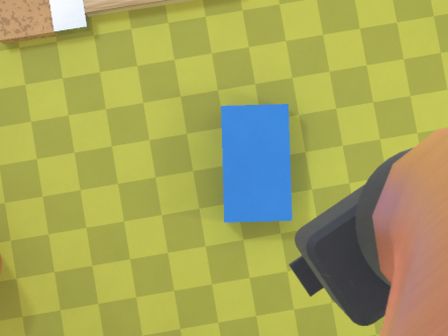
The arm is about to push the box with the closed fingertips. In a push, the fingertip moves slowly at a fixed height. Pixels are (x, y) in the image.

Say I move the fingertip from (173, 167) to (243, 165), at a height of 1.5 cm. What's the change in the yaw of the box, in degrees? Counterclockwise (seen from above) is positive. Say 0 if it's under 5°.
0
